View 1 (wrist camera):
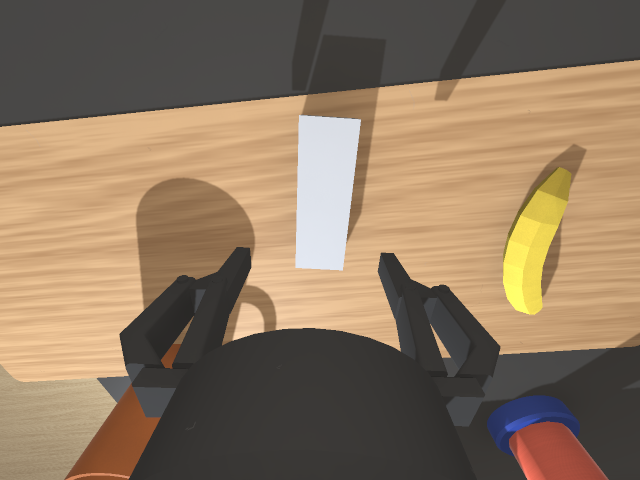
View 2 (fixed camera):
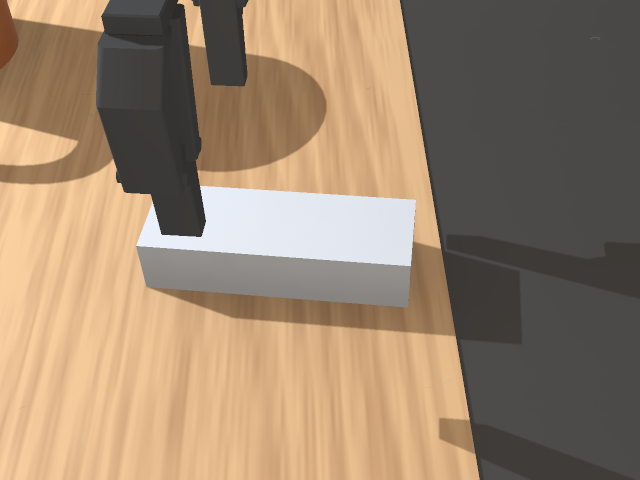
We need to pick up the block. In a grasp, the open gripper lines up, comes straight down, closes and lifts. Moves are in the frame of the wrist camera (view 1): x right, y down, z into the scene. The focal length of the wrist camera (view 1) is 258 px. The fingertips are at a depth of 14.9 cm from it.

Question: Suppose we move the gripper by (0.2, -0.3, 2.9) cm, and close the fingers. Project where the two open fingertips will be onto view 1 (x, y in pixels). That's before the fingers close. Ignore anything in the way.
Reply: (265, 250) and (373, 254)

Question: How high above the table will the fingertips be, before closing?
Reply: 2.7 cm

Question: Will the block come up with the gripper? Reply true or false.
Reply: false
